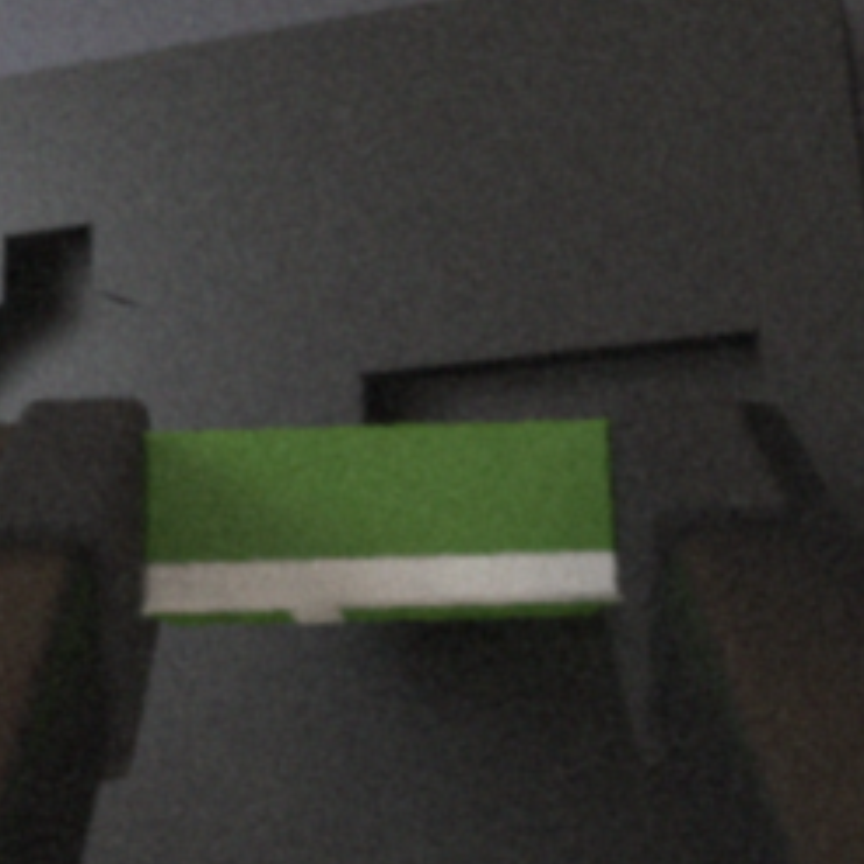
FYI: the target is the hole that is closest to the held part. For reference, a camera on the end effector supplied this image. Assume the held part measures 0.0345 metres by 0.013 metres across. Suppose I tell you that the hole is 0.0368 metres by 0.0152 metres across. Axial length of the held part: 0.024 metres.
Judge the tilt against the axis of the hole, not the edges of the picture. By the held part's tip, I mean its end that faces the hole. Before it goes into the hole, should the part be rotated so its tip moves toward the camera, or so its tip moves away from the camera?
It should be rotated so its tip moves toward the camera.
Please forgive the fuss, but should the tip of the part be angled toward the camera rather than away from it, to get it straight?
Yes
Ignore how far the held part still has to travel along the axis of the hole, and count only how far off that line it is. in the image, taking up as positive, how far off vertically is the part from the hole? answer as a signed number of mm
-14.2 mm
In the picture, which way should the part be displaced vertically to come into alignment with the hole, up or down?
Up
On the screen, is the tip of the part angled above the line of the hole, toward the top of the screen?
No
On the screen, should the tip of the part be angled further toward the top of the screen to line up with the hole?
Yes
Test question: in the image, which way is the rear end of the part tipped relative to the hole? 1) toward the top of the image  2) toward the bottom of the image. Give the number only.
1
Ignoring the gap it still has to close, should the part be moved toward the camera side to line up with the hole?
Yes
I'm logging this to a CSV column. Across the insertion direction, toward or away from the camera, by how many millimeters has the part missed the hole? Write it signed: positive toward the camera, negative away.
-9.3
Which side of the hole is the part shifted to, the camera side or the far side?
The far side, 9.3 mm.
